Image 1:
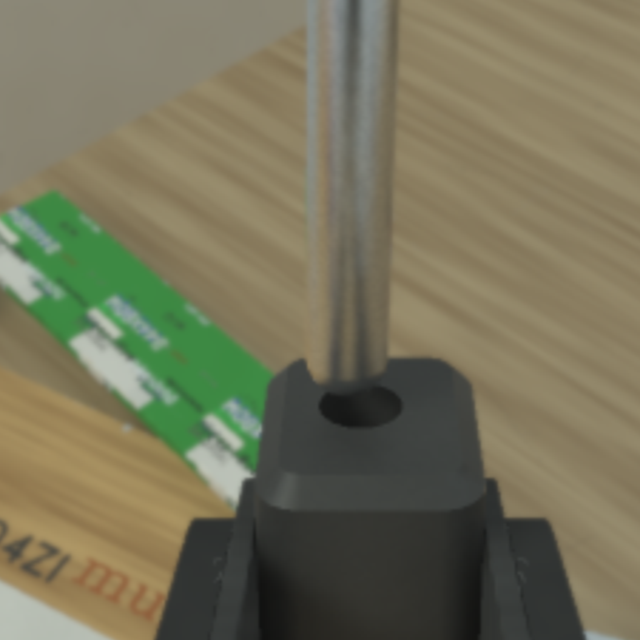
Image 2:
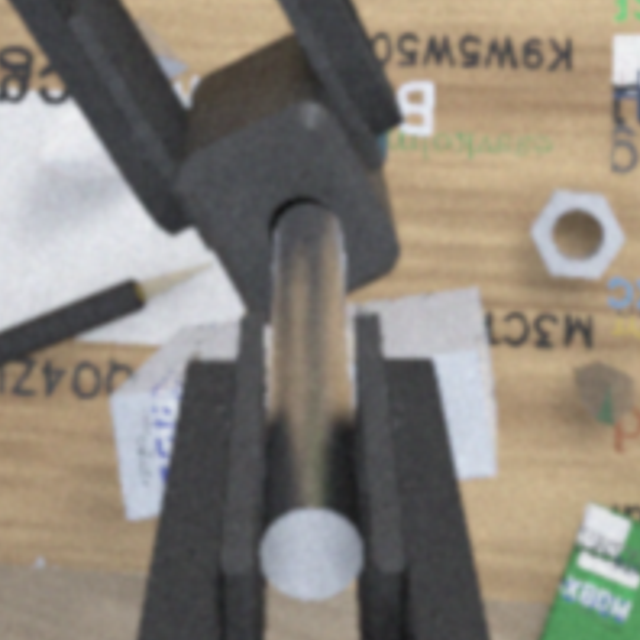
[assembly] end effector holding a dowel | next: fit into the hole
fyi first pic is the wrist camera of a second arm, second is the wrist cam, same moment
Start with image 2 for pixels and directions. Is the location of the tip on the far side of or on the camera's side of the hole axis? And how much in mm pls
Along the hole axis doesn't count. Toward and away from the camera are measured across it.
1 mm to the camera's side
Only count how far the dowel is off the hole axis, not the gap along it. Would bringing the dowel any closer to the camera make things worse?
Yes
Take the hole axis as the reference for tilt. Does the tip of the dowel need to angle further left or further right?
Further left
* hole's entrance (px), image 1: [360, 405]
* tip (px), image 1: [346, 389]
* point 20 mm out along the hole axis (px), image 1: [360, 202]
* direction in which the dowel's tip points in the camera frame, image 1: [-0.02, 0.92, 0.39]
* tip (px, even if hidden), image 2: [308, 224]
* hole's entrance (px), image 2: [301, 228]
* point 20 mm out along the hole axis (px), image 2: [306, 307]
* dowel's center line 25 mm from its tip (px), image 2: [309, 327]
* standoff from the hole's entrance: 2 mm
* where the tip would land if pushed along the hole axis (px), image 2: [307, 217]
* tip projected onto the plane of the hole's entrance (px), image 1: [346, 410]
